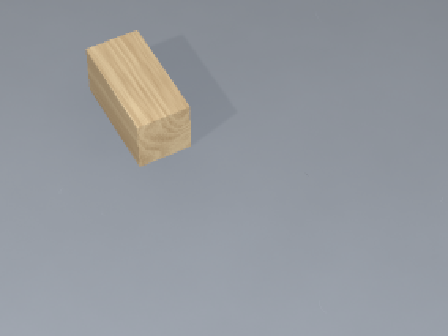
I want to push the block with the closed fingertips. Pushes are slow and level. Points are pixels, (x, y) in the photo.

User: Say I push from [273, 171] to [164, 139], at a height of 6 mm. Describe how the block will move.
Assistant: It slides, and turns clockwise by about 15° (seen from above).
